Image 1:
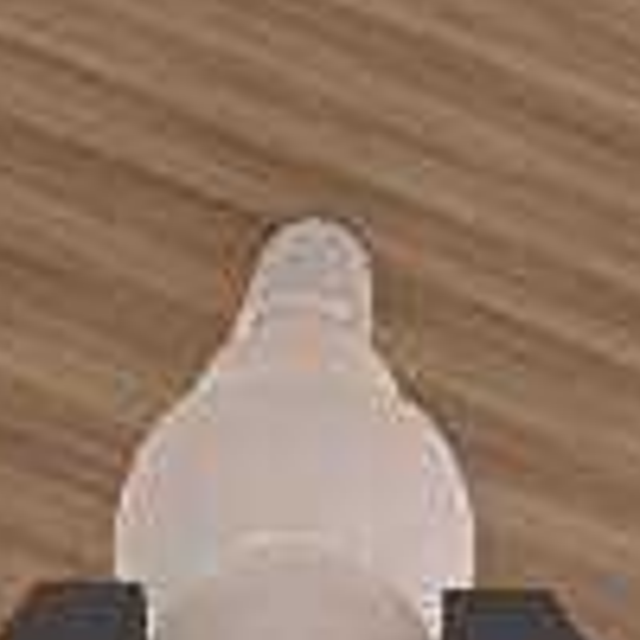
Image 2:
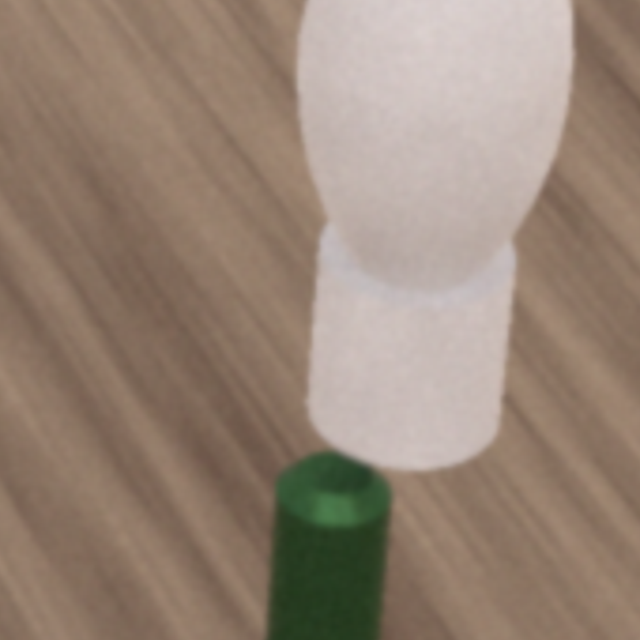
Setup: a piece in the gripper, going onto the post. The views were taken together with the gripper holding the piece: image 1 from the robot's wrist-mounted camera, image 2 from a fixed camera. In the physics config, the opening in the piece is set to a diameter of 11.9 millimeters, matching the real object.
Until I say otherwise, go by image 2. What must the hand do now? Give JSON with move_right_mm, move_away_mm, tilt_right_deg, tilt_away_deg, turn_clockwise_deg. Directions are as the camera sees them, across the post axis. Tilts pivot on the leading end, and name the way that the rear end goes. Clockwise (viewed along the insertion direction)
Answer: {"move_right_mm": -5.8, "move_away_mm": -4.2, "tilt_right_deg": 0, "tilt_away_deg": 2, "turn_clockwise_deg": 0}

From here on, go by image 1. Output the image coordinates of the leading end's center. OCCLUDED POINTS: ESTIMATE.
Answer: [296, 423]

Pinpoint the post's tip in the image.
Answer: [279, 492]

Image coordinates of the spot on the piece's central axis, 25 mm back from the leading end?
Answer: [295, 494]

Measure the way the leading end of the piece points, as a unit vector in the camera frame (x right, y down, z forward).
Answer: [0.00, -0.18, 0.98]

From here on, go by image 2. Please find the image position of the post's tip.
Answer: [335, 472]

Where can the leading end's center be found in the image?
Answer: [402, 412]

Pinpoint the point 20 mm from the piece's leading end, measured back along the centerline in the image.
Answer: [418, 236]

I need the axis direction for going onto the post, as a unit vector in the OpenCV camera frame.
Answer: [-0.01, 0.89, 0.46]

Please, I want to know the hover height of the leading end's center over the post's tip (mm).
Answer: 4

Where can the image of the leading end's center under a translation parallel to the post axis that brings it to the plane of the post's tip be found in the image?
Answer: [399, 451]

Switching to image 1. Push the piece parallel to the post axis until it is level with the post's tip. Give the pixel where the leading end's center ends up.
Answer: [298, 413]
